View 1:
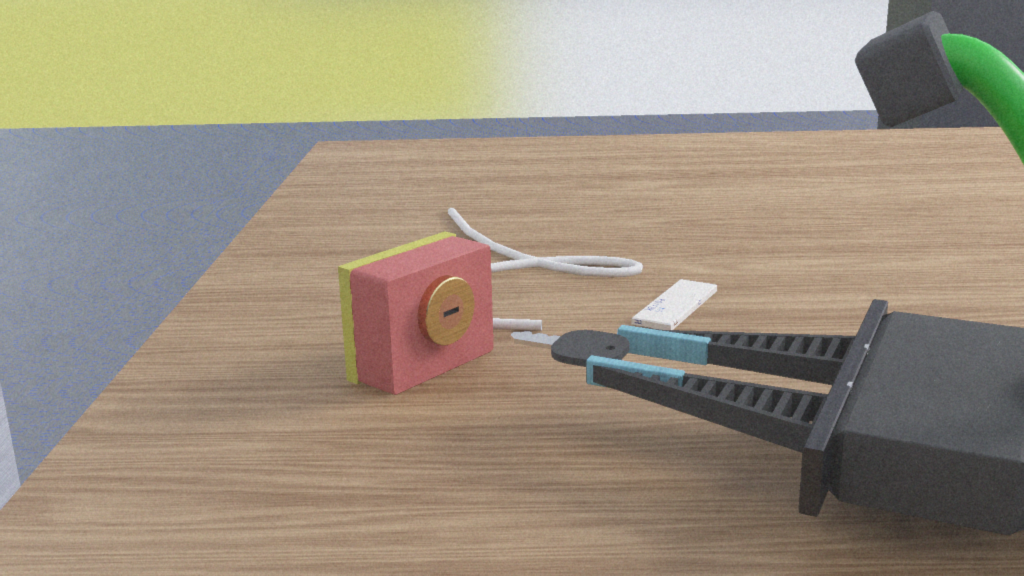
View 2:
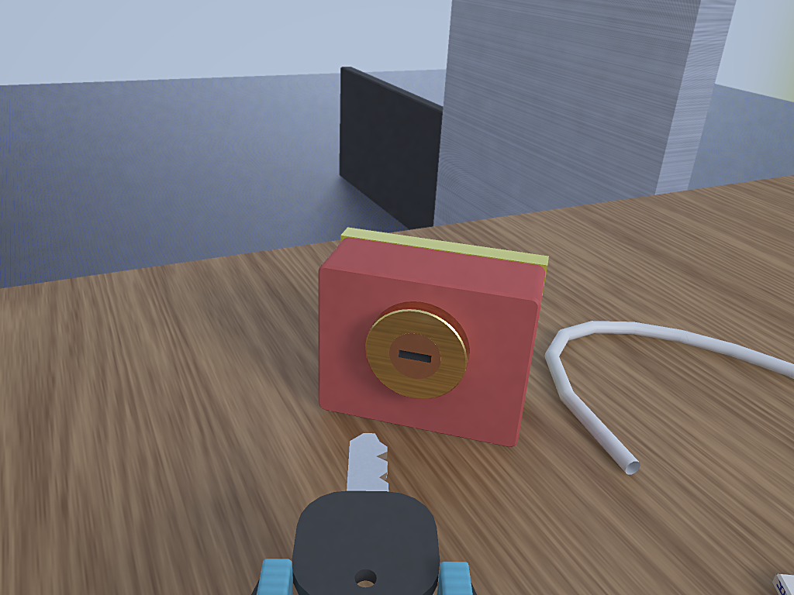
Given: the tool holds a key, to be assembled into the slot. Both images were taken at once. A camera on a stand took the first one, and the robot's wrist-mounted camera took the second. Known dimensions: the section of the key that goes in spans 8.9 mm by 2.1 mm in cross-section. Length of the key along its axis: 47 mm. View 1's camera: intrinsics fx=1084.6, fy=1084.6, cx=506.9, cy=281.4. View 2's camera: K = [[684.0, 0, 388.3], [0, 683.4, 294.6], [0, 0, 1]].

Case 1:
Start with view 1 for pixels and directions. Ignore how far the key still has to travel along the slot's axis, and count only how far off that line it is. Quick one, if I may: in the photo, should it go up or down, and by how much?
Up, 2.1 mm
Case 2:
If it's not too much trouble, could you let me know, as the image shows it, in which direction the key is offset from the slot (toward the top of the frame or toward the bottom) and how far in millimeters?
Toward the bottom of the frame, 2.1 mm
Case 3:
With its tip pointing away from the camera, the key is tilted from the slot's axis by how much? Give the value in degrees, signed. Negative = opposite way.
-13
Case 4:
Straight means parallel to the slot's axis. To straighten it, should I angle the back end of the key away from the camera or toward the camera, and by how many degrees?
Toward the camera, 13 degrees
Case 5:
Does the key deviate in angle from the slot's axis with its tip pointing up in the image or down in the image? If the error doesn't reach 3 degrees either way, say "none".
Down
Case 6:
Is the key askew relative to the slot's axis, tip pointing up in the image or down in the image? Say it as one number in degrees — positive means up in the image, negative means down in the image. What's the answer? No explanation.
-7
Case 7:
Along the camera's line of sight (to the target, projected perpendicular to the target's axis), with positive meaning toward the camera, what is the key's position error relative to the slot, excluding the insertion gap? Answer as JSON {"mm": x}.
{"mm": 2.0}
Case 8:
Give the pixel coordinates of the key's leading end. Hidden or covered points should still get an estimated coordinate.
(512, 335)
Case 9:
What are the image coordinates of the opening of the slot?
(451, 311)
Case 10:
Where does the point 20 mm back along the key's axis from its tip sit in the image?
(558, 343)
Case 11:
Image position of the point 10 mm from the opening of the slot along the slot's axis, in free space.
(468, 317)
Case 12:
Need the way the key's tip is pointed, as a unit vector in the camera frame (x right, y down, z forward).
[-0.90, -0.12, 0.42]
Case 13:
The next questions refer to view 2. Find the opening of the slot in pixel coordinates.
(414, 356)
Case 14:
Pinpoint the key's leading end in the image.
(369, 436)
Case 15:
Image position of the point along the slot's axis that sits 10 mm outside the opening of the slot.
(406, 375)
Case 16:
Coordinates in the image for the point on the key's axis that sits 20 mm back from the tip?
(367, 497)
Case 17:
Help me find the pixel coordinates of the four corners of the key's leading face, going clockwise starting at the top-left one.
(363, 433), (375, 433), (374, 440), (363, 439)
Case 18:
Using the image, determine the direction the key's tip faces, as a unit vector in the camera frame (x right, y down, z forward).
[-0.01, -0.46, 0.89]
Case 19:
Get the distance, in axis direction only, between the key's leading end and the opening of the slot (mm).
36.5
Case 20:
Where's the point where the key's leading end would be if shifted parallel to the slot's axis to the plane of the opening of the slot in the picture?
(405, 357)
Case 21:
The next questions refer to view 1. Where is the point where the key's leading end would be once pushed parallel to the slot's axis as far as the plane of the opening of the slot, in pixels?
(446, 315)
